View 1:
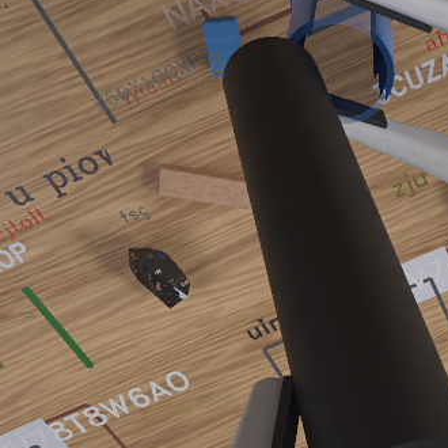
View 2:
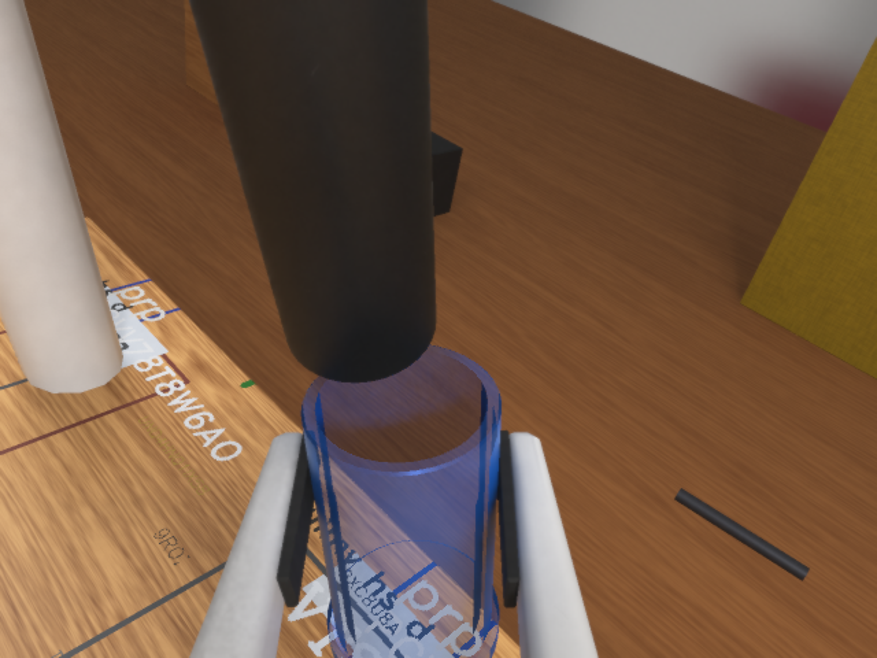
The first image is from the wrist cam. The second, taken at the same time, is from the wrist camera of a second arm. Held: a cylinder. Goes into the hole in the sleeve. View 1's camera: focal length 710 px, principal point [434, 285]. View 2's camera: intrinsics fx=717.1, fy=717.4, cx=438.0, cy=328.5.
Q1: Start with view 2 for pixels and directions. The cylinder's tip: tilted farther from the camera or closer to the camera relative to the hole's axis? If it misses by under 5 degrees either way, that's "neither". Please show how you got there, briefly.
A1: If it were straight, the cylinder would be seen about 56° from end-on
It's seen about 41° from end-on
Its rear end leans 56 - 41 = 15° closer to the camera, so its tip points farther from the camera
Final answer: Farther
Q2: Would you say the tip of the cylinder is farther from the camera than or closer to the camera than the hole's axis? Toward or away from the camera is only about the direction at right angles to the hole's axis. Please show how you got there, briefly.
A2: View 2: tip at [361, 321], hole at [401, 400]
View 1: tip at [272, 82], hole at [338, 73]
Let g be the gap along the axis, d the offset away from view 2's camera, and s the offset to the right in view 2
s ≈ -5.4 mm
In view 2 it looks 13.4 mm out along the axis: 0.76 g + 0.65 d + 0.02 s = 13.4
In view 1 it looks -16.8 mm across the axis (right is positive): -0.99 d + 0.17 s = -16.8
Solving: g = 4.1 mm, d = 16.0 mm
Final answer: Farther
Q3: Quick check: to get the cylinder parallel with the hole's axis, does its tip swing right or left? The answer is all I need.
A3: Left
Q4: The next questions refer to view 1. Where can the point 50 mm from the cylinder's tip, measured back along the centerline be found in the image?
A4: [310, 199]
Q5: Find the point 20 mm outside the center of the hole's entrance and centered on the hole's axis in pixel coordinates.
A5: [335, 106]
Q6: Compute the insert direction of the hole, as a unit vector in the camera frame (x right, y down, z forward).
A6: [-0.08, -0.64, 0.77]
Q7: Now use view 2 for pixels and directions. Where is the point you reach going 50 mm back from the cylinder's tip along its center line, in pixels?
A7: [316, 30]
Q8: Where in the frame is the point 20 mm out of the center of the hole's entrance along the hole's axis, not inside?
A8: [395, 286]
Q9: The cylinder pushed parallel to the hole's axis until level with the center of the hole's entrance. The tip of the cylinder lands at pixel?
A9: [362, 340]
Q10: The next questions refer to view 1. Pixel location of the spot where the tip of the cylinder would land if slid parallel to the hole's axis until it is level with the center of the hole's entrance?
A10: [273, 75]
